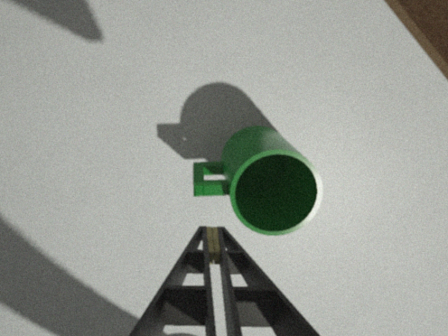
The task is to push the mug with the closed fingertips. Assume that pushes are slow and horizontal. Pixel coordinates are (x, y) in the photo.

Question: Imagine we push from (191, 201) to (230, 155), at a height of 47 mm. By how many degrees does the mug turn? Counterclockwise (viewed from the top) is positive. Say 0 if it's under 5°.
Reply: -40
